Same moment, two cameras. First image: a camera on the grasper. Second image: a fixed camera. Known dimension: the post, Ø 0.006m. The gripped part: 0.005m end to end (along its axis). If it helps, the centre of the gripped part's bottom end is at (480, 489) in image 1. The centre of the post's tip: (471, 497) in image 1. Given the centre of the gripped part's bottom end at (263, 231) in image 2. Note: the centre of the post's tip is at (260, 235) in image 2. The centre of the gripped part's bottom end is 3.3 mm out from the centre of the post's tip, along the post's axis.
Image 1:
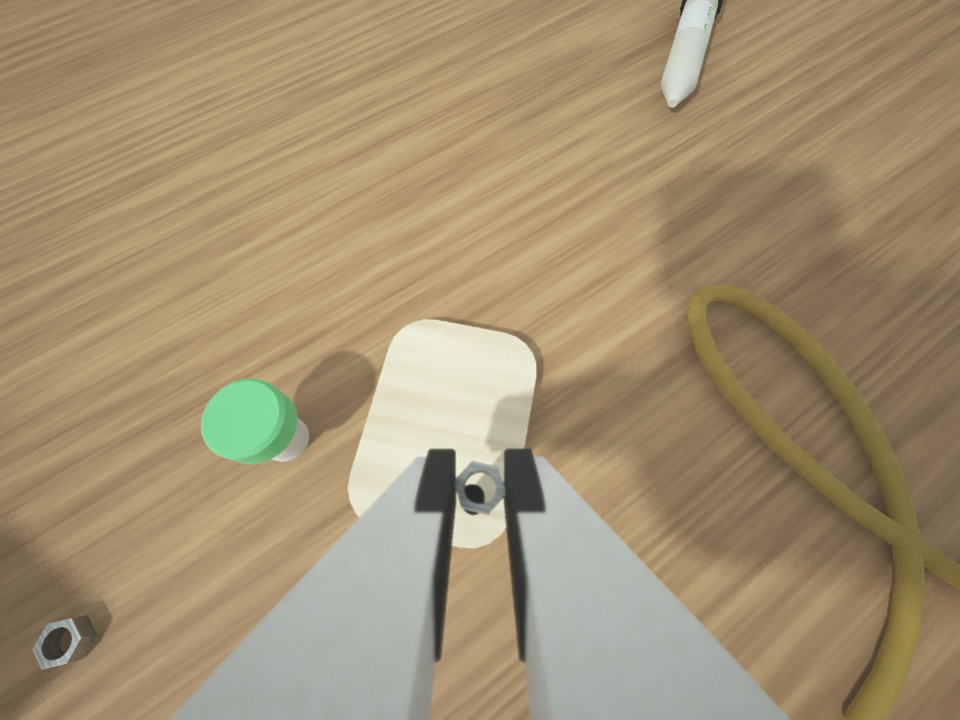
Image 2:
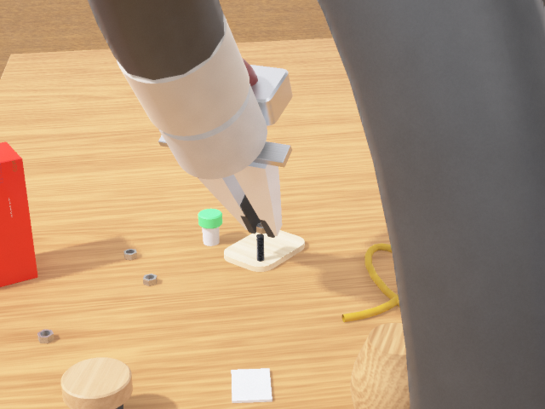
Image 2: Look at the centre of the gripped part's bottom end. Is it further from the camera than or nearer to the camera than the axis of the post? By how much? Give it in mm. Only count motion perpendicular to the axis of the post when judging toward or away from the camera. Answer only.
0.3 mm further
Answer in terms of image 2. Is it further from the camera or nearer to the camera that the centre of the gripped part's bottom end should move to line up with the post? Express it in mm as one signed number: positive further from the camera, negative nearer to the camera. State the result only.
-0.3
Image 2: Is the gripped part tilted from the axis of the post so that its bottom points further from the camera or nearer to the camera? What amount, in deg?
0.9° nearer
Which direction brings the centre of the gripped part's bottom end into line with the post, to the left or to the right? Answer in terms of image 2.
left
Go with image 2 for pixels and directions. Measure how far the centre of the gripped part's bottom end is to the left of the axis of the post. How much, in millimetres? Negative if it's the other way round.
-2.4
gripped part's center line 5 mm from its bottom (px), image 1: (479, 486)
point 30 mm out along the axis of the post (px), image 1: (468, 481)
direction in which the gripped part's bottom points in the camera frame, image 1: [0.03, 0.37, 0.93]
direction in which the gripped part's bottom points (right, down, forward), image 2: [0.04, 0.92, 0.40]
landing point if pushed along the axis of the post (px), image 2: (263, 235)
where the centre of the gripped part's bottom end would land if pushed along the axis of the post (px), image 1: (480, 490)
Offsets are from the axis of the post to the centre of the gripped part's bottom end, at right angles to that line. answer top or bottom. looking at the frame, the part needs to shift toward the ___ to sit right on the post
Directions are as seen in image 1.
bottom
